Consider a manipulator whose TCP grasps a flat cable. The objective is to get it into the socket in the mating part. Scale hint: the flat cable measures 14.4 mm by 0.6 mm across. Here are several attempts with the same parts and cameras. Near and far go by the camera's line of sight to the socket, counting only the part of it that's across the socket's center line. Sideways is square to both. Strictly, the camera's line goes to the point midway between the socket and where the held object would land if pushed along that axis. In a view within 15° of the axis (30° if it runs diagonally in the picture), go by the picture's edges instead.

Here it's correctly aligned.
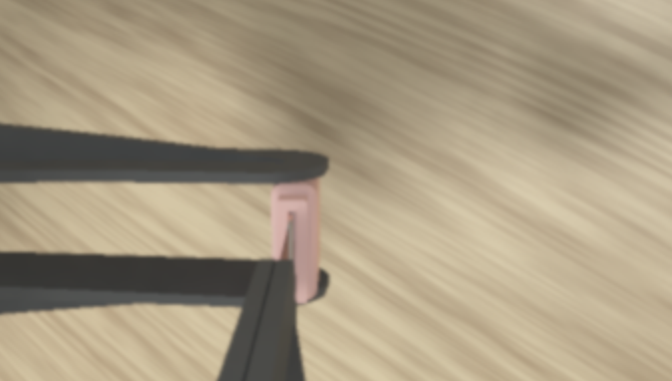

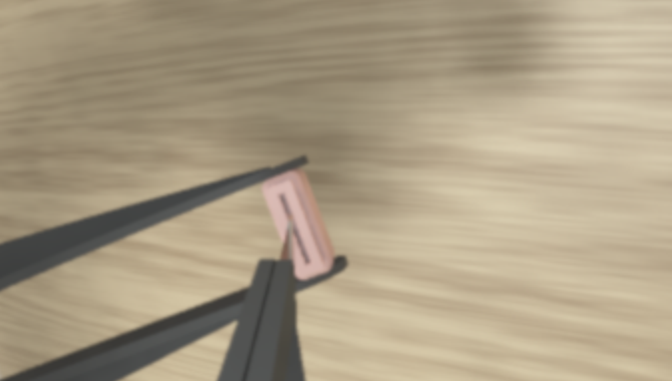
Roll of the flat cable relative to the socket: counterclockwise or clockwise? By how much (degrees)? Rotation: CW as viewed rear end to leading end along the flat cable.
clockwise, 21°
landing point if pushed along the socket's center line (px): [299, 239]

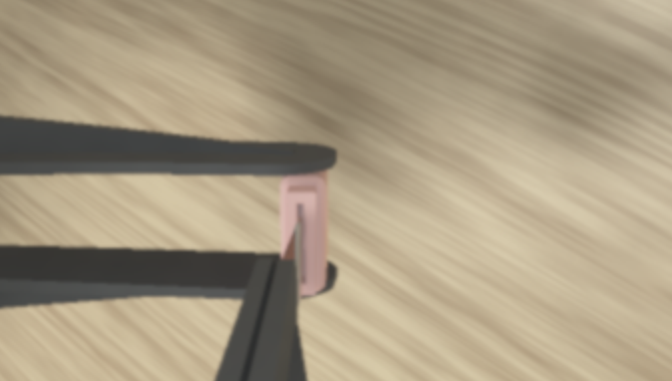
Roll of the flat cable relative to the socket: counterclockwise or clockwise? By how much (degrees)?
0°
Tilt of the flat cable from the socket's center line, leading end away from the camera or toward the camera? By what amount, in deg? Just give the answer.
away, 1°
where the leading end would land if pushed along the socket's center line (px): [300, 255]

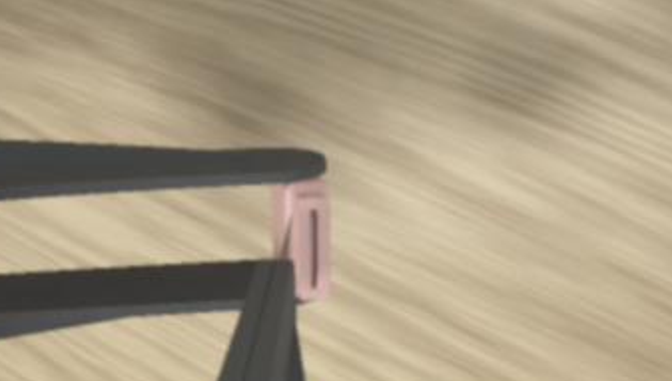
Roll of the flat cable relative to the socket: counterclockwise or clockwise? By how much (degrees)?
clockwise, 1°
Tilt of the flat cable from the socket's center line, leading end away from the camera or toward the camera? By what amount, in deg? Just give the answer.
away, 7°
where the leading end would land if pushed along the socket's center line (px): [291, 252]

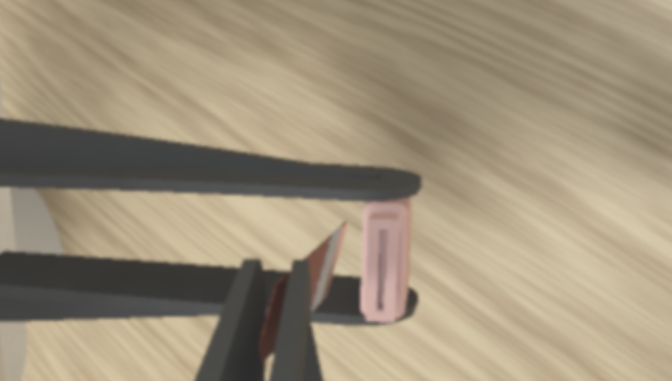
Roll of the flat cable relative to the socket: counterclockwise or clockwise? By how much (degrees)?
clockwise, 15°
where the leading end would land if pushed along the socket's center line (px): [336, 258]

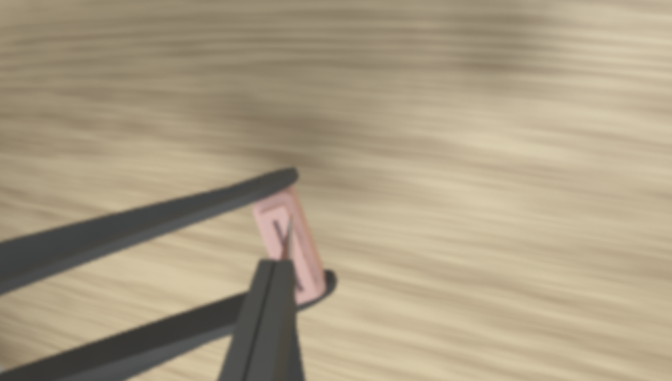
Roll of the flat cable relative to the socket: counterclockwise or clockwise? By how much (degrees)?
clockwise, 20°
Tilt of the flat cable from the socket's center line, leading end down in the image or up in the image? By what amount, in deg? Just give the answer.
up, 4°
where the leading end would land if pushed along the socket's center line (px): [292, 239]

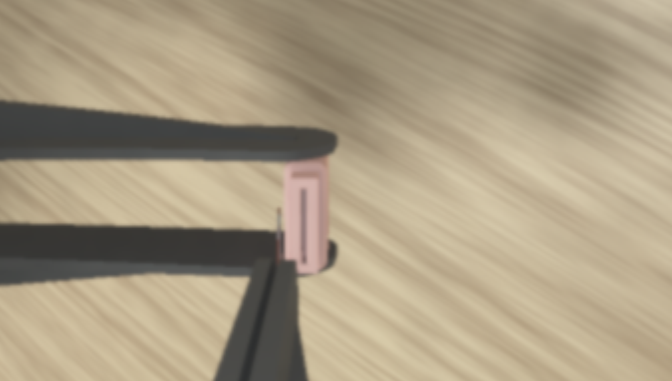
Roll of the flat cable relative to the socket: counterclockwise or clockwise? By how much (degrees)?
0°
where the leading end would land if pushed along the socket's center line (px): [284, 225]

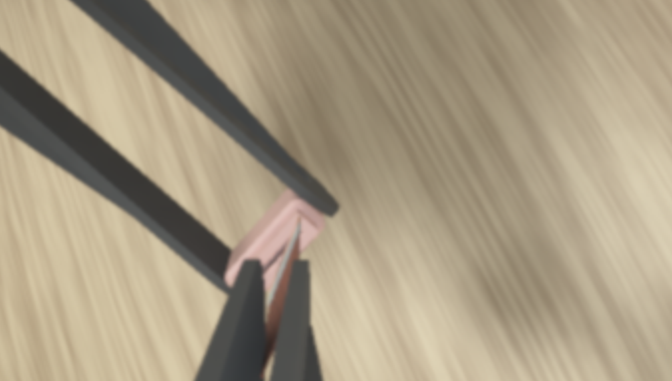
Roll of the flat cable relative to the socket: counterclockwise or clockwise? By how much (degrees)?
counterclockwise, 20°
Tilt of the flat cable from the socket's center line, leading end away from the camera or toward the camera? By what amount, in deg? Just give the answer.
toward, 2°
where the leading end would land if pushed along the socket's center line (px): [285, 243]
